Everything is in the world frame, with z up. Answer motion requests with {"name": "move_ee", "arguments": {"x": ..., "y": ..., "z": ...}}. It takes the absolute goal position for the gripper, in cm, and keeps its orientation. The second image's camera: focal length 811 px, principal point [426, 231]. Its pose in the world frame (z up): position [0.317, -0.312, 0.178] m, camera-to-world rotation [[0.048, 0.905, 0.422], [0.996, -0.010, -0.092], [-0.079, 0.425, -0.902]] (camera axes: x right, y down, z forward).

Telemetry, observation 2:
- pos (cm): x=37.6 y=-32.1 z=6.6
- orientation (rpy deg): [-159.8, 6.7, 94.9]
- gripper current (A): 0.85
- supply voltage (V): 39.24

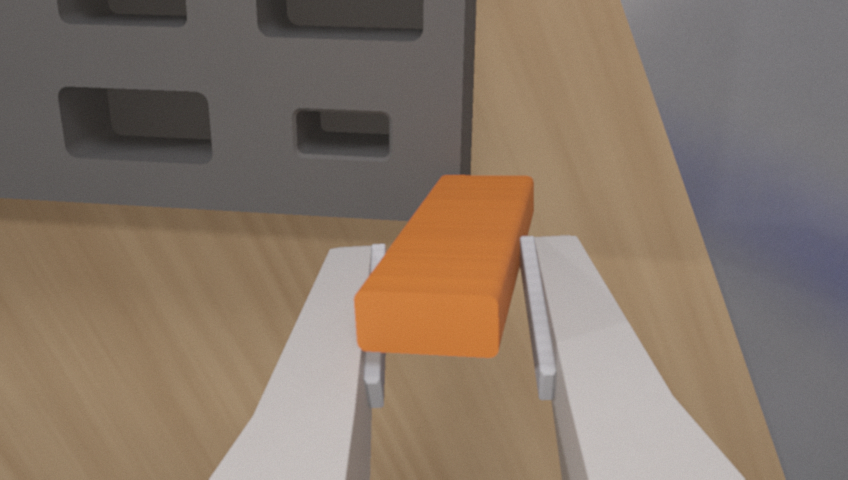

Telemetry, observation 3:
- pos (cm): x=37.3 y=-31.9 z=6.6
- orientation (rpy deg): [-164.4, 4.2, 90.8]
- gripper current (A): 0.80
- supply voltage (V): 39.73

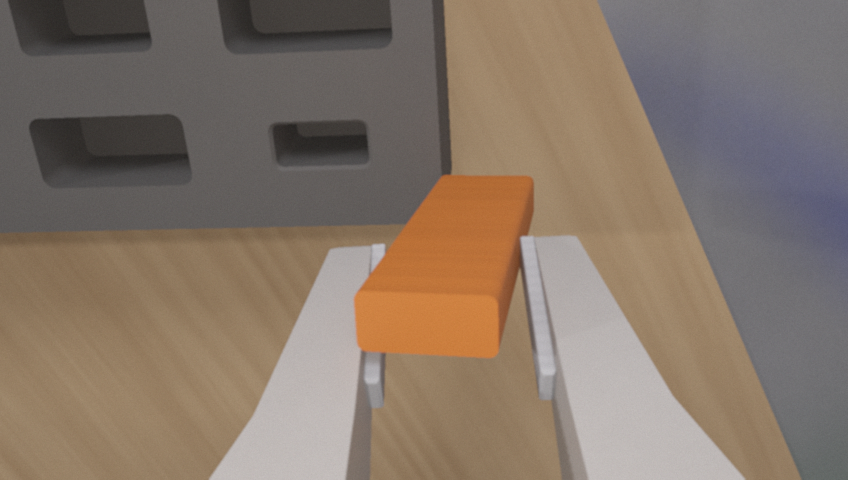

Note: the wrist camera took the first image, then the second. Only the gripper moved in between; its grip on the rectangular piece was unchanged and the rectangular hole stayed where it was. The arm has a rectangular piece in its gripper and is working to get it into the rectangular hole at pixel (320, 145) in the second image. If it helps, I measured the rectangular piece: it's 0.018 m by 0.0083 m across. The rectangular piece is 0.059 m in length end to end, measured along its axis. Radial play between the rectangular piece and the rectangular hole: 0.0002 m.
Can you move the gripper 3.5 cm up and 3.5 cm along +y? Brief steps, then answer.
Now at x=37.3 y=-31.9 z=6.6
Move by x=0.0 y=3.5 z=3.5
x: 37.3 + 0.0 = 37.3
y: -31.9 + 3.5 = -28.4
z: 6.6 + 3.5 = 10.1
Final answer: {"name": "move_ee", "arguments": {"x": 37.3, "y": -28.4, "z": 10.1}}
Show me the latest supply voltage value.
39.73 V
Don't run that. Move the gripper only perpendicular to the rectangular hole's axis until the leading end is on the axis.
{"name": "move_ee", "arguments": {"x": 36.3, "y": -35.1, "z": 6.6}}
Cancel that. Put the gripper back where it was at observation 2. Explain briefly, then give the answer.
Now at x=37.3 y=-31.9 z=6.6
Move by x=0.3 y=-0.2 z=0.0
x: 37.3 + 0.3 = 37.6
y: -31.9 - 0.2 = -32.1
z: 6.6 + 0.0 = 6.6
Final answer: {"name": "move_ee", "arguments": {"x": 37.6, "y": -32.1, "z": 6.6}}
